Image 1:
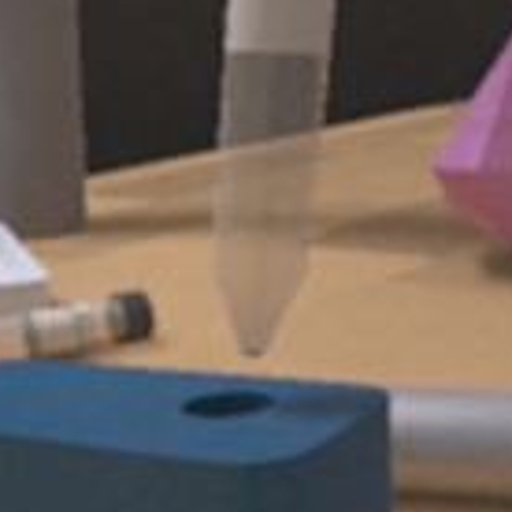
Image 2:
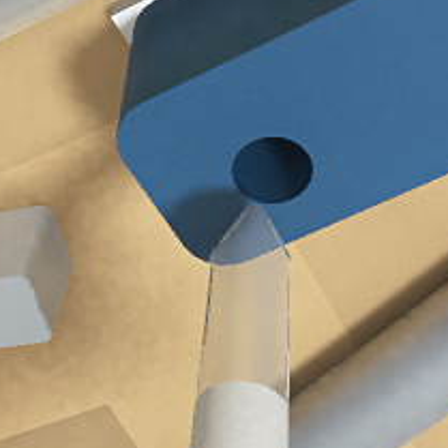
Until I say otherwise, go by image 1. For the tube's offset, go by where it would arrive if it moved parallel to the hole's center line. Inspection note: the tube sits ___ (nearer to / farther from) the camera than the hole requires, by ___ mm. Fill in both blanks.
Nearer to, 1 mm
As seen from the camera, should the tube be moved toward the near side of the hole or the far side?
far
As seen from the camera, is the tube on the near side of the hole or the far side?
near
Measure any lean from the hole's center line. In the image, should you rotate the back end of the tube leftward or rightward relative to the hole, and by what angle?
Leftward, 8.3°
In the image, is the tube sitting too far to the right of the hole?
Yes
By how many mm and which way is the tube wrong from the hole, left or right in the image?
3 mm right
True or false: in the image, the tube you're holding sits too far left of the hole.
False
